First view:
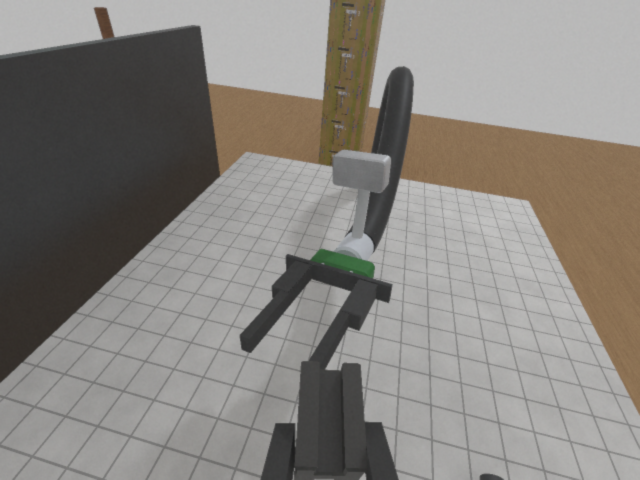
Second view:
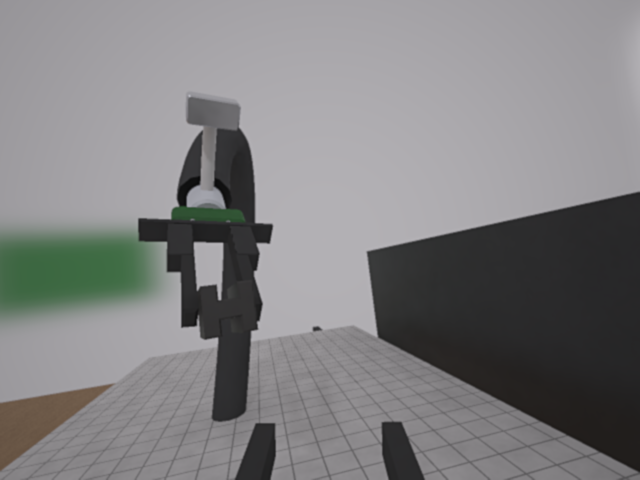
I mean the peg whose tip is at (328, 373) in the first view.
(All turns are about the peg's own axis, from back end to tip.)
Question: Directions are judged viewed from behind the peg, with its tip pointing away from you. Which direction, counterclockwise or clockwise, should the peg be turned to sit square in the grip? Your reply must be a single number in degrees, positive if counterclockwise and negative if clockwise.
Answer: 5

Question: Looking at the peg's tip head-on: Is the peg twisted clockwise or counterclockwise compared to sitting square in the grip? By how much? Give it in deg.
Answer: Counterclockwise, 5 degrees

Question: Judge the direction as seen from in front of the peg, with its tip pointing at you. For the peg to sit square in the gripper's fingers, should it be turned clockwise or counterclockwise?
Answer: Clockwise

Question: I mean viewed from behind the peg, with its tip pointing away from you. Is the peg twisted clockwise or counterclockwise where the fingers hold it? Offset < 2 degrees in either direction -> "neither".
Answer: Clockwise
